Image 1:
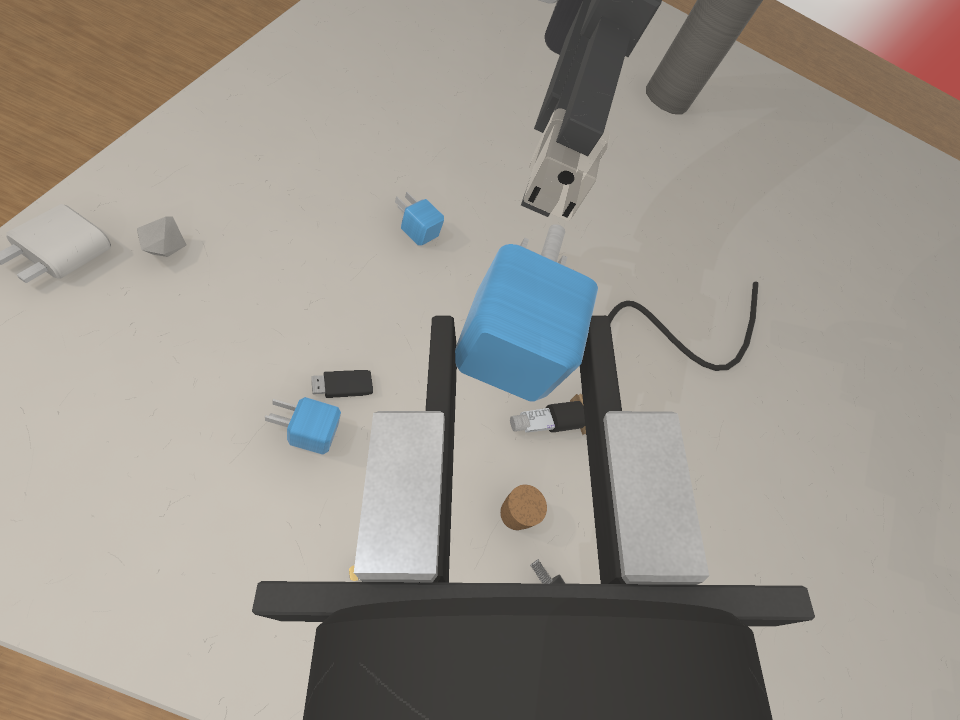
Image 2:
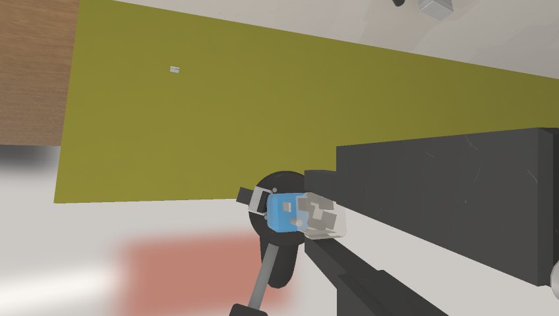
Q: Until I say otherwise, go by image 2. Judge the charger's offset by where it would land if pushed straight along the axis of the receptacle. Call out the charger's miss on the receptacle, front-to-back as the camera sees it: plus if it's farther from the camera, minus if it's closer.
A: +1.1 mm
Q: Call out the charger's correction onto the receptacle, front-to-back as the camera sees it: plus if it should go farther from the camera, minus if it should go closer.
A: -1.1 mm
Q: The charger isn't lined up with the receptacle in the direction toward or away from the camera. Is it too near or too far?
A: Too far
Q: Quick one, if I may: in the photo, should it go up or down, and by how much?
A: Up, 2.4 mm
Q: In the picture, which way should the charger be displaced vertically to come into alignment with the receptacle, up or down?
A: Up
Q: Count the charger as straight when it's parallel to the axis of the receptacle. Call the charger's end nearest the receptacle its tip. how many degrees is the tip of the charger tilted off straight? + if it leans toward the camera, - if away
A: -2°
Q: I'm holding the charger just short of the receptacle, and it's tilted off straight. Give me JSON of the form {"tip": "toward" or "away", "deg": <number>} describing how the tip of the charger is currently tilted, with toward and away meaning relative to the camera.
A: {"tip": "away", "deg": 2}
